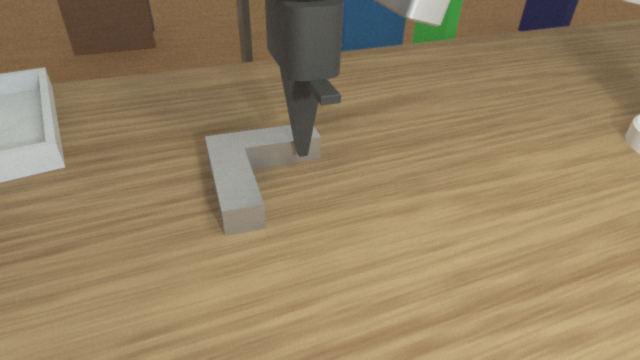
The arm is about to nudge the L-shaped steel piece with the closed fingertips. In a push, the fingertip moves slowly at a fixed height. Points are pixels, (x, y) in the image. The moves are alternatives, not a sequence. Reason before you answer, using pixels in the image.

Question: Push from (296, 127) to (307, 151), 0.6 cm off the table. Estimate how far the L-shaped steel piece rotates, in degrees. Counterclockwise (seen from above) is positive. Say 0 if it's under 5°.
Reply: Center of mass: (252, 164)
Looking along the push, its line passes 5.1 cm left of the center of mass.
Pushing on the left turns it clockwise.
Answer: -20

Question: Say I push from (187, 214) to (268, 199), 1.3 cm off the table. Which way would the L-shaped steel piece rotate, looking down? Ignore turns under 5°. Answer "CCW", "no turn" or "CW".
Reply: Center of mass: (252, 164)
Looking along the push, its line passes 5.2 cm right of the center of mass.
Pushing on the right turns it counterclockwise.
Answer: CCW

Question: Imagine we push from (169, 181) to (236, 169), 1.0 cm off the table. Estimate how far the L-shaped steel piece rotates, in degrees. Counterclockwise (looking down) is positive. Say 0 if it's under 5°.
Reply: Center of mass: (252, 164)
Looking along the push, its line passes 0.2 cm right of the center of mass.
That leaves almost no lever to turn it.
Answer: 0

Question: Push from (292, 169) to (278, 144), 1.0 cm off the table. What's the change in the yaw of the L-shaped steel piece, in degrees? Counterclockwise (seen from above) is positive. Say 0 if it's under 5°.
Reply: Center of mass: (252, 164)
Looking along the push, its line passes 3.0 cm right of the center of mass.
Pushing on the right turns it counterclockwise.
Answer: 17

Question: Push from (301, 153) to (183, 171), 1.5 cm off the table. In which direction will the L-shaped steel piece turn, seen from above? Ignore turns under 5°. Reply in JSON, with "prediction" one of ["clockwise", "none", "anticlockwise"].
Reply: Center of mass: (252, 164)
Looking along the push, its line passes 0.1 cm left of the center of mass.
That leaves almost no lever to turn it.
Answer: {"prediction": "none"}

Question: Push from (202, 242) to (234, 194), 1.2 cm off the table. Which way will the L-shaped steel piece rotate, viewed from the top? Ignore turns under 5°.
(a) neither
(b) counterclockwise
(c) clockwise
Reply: Center of mass: (252, 164)
Looking along the push, its line passes 0.2 cm right of the center of mass.
The fingertip meets that side 59° from head-on, so it slides along it, and the force ends up right of the center of mass.
That turns it counterclockwise.
Answer: b
